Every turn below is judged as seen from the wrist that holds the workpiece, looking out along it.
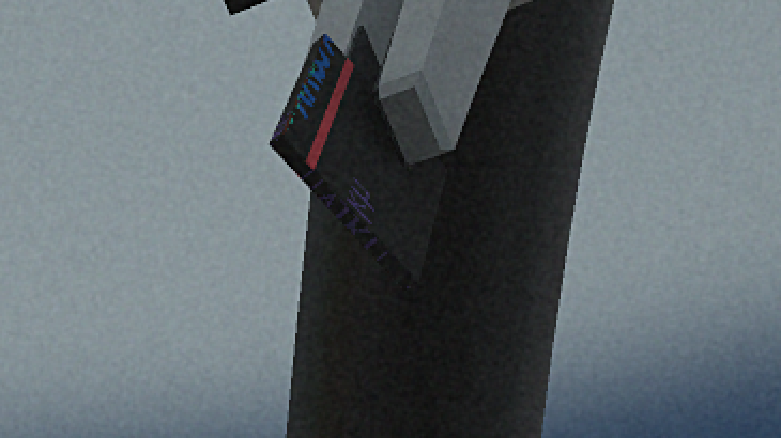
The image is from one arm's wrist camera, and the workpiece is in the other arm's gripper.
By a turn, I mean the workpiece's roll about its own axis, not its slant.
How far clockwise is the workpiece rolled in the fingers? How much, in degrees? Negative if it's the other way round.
19
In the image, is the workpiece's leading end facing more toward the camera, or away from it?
toward
